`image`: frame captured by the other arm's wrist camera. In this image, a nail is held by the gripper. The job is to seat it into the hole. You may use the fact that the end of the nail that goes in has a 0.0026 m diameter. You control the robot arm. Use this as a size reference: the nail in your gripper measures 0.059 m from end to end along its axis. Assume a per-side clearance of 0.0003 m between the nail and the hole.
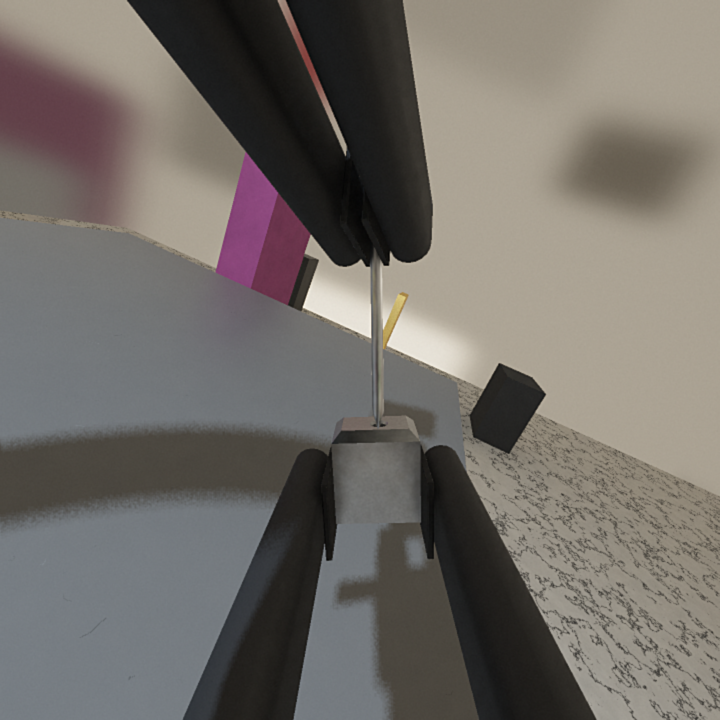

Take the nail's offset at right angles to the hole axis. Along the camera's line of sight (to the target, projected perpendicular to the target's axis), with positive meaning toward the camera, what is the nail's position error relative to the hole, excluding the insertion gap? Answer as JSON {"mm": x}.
{"mm": 4.4}

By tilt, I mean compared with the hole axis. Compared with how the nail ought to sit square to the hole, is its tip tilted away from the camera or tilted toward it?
Toward it
